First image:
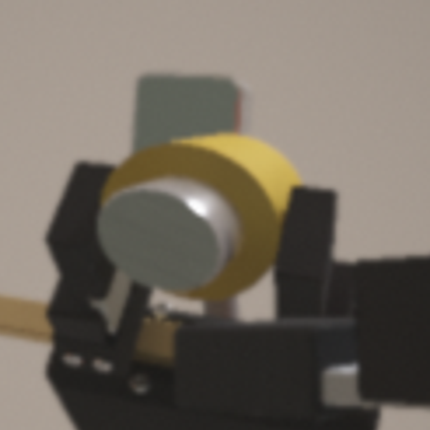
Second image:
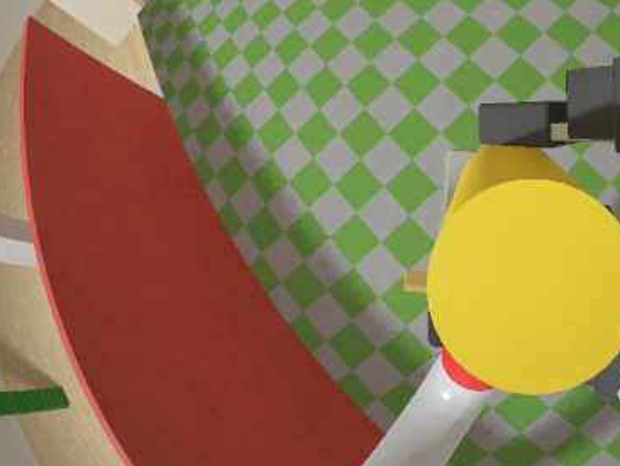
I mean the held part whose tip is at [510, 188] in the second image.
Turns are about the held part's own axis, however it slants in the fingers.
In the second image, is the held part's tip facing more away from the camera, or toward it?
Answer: away
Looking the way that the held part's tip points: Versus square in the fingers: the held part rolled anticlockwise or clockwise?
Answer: anticlockwise
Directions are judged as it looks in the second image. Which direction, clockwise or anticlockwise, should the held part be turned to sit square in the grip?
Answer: clockwise
